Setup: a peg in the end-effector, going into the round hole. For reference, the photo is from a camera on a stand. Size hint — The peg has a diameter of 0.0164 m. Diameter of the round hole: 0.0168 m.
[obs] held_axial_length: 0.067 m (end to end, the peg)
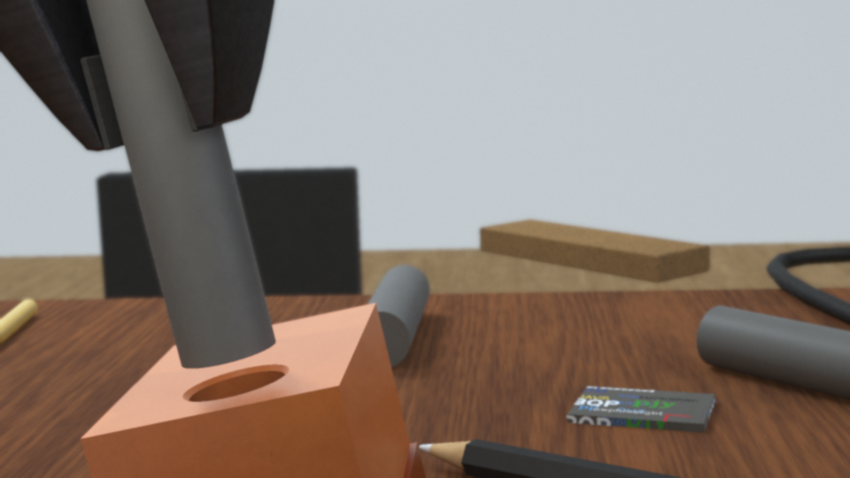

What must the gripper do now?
It's lined up and straight, so push it straight in.
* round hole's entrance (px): [236, 382]
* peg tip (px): [228, 353]
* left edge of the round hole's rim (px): [187, 395]
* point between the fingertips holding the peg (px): [169, 135]
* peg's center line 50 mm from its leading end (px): [155, 63]
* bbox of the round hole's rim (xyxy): [188, 366, 284, 399]
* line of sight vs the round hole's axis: 77°
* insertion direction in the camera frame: [0.22, 0.96, 0.15]
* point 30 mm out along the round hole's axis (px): [191, 212]
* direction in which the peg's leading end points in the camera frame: [0.22, 0.97, 0.14]
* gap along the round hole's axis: 5.2 mm
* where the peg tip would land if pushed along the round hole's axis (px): [236, 382]
